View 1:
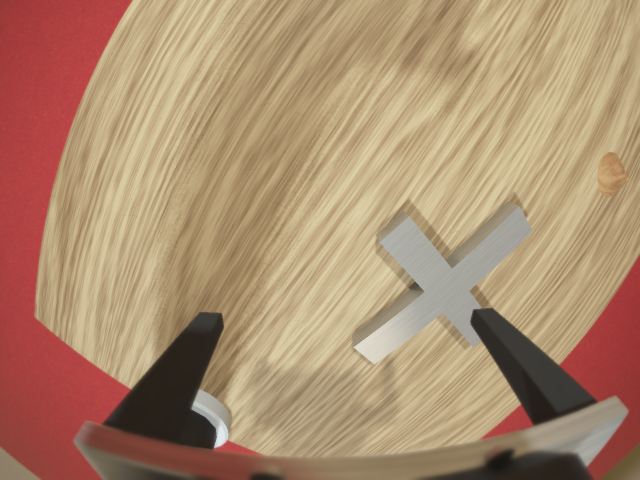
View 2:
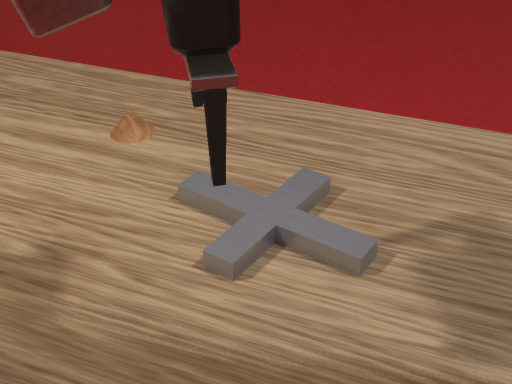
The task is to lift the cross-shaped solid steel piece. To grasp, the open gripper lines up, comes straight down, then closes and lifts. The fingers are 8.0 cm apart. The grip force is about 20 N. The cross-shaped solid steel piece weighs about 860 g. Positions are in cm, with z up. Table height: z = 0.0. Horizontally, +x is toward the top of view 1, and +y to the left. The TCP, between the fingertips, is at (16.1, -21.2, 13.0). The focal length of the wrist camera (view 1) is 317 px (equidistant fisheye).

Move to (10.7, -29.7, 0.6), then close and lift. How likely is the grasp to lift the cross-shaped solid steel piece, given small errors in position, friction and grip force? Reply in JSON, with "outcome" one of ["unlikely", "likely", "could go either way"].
{"outcome": "likely"}
